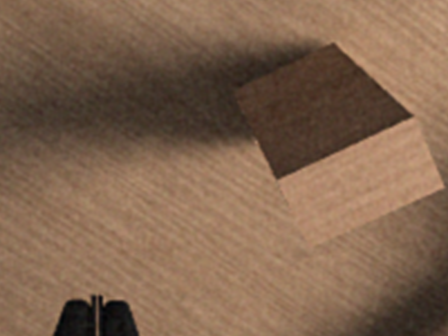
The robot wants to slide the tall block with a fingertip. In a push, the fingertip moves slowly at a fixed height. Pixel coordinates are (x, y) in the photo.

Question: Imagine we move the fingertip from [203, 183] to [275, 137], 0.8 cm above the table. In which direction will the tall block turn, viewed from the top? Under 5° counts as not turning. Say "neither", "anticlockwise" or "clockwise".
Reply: anticlockwise
